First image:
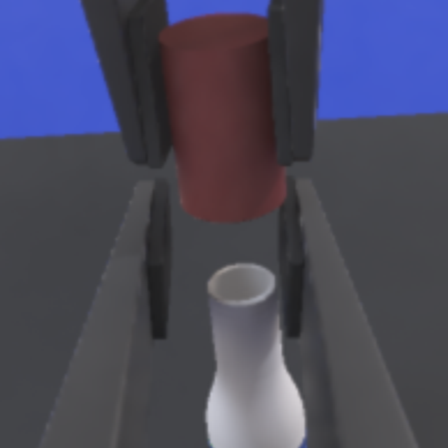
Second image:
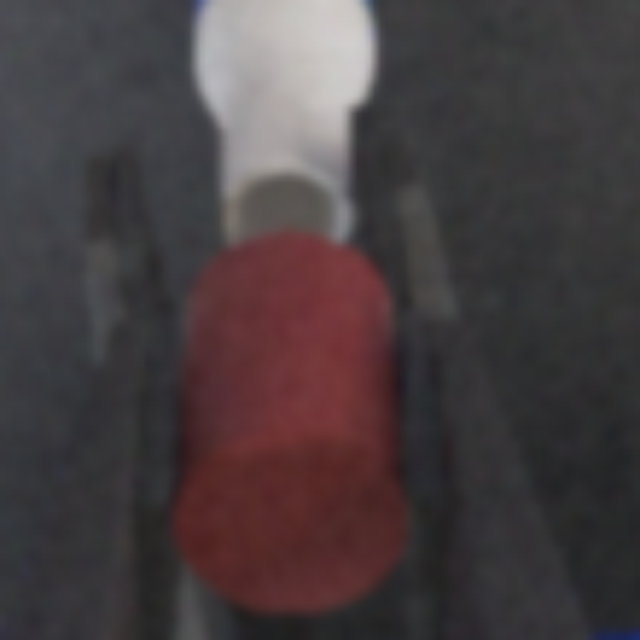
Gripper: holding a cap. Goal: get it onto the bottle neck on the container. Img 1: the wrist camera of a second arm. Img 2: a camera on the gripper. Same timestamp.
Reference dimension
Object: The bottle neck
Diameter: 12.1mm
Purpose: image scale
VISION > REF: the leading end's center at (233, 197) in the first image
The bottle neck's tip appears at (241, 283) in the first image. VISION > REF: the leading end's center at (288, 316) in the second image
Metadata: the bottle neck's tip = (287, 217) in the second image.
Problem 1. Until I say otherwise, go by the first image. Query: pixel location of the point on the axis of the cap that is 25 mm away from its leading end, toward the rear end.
(218, 52)

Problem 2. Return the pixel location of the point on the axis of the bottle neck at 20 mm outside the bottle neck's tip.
(231, 184)

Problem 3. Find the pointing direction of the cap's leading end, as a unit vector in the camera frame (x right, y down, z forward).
[0.10, 0.87, 0.49]

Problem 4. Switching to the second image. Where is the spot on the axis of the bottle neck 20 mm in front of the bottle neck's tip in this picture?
(289, 343)

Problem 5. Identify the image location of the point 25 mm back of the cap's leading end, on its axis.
(291, 495)

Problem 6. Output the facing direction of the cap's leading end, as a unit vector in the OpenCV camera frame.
[0.01, -0.58, 0.82]

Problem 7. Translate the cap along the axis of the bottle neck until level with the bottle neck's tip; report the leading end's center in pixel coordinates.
(287, 210)

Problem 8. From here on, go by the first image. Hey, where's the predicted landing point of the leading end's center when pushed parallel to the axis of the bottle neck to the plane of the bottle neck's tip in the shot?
(241, 280)

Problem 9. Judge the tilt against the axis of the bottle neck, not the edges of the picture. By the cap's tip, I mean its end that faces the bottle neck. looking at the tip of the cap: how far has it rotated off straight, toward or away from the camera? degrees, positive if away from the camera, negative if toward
-2°

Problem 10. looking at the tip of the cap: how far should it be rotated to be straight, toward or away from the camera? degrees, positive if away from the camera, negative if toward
+2°

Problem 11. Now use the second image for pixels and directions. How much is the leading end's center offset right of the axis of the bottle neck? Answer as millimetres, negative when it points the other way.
0.0
